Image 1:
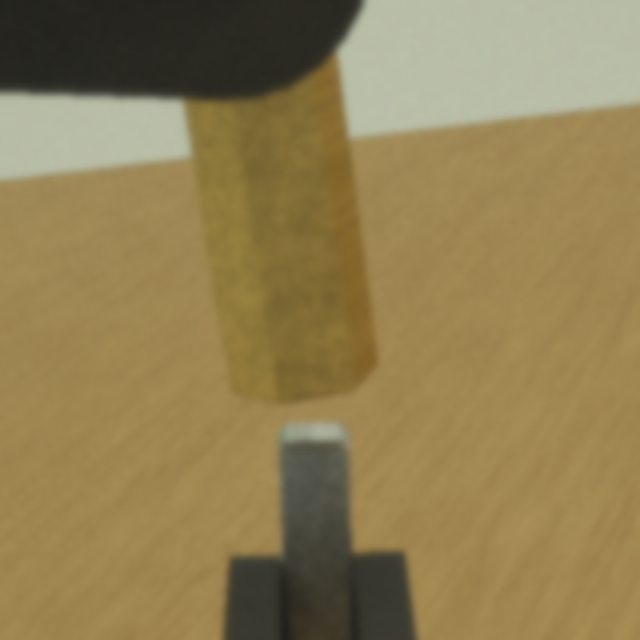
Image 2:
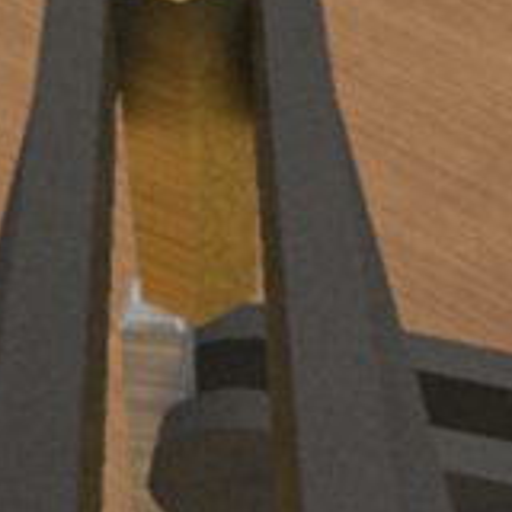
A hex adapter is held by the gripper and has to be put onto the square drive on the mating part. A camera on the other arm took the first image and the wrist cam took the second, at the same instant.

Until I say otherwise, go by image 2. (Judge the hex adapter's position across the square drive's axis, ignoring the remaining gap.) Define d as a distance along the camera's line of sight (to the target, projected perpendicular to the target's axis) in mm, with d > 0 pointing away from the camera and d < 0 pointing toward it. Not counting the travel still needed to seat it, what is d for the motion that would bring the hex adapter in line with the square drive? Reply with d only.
1

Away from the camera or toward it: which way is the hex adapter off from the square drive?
toward

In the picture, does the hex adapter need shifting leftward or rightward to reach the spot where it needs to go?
It needs shifting leftward.

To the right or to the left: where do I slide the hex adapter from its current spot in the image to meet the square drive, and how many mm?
To the left, 4 mm

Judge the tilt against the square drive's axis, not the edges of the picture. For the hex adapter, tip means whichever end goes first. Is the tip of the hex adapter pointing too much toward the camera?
No

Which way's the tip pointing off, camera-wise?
Away from the camera.

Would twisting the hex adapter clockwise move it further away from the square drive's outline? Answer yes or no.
Yes

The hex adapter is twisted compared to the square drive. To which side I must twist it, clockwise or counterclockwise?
Counterclockwise

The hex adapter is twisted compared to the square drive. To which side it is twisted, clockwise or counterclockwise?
Clockwise
